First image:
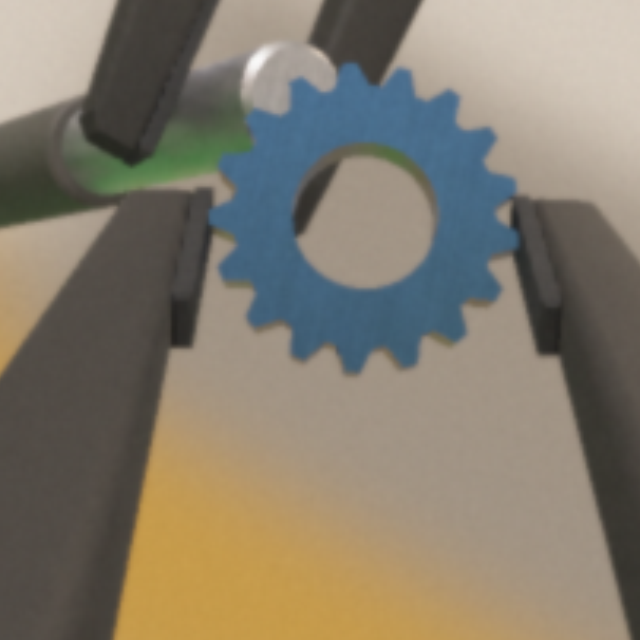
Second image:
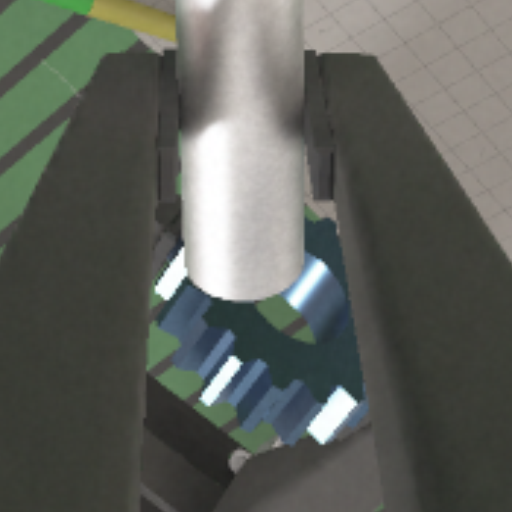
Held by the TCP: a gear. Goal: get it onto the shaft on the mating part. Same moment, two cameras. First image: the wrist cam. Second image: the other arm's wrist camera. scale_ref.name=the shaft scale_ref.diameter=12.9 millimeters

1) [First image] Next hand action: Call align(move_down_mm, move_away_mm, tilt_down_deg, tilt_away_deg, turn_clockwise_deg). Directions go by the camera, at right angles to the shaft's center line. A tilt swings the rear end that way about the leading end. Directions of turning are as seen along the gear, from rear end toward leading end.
align(-14.8, 3.7, 10, 28, 0)
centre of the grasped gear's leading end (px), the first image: [362, 225]
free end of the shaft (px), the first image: [296, 96]
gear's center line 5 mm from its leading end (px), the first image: [364, 218]
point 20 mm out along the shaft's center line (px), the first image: [392, 70]
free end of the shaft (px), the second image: [244, 267]
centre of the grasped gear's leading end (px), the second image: [296, 291]
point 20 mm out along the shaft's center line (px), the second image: [246, 412]
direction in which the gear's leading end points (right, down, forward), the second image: [0.45, -0.75, -0.48]
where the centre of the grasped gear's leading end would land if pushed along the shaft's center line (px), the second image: [296, 189]
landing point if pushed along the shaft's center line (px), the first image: [293, 234]
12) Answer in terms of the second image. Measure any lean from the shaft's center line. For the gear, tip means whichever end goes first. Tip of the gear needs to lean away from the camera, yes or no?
Yes
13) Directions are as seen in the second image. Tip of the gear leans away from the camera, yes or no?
No
